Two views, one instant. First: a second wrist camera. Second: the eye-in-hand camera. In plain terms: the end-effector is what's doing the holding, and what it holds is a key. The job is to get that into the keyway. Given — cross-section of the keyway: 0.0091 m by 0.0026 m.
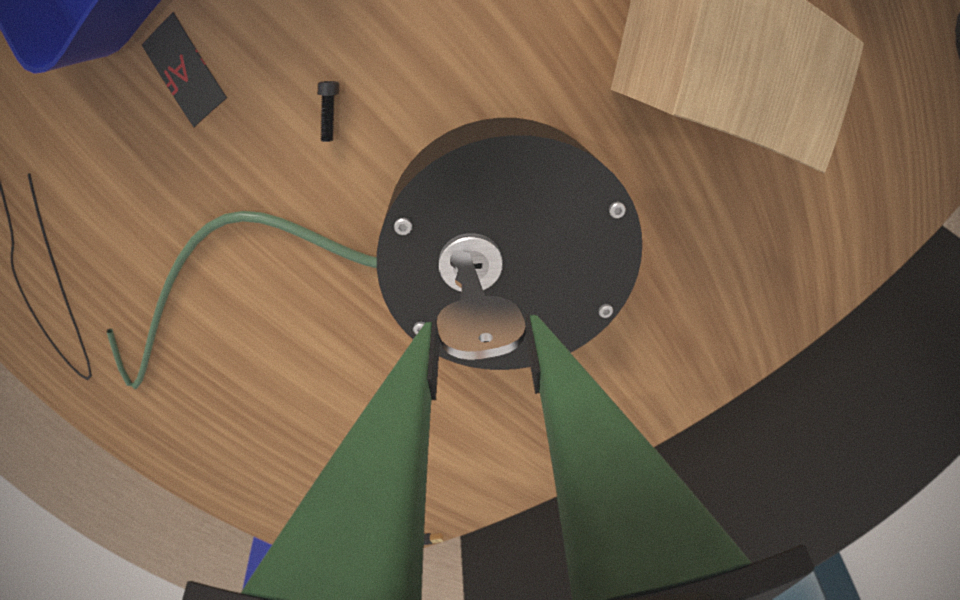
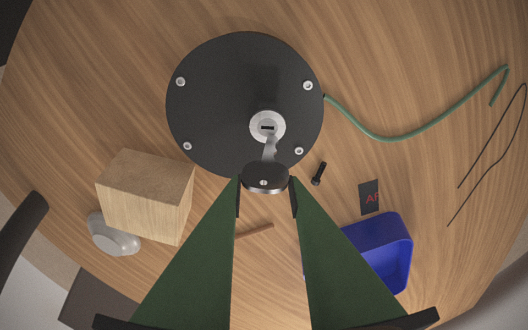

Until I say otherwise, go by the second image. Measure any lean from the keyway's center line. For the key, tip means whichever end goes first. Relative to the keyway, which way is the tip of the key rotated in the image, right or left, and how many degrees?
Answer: Right, 7 degrees

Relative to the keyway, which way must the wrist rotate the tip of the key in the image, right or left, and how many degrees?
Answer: Left, 7 degrees

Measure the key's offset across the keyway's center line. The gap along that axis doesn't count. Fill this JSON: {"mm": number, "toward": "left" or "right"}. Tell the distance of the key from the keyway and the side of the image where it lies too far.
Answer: {"mm": 4.0, "toward": "right"}

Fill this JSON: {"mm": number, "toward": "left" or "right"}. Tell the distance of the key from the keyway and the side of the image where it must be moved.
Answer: {"mm": 4.0, "toward": "left"}

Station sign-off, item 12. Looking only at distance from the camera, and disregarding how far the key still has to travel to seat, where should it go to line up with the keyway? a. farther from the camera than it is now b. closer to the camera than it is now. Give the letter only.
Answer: b
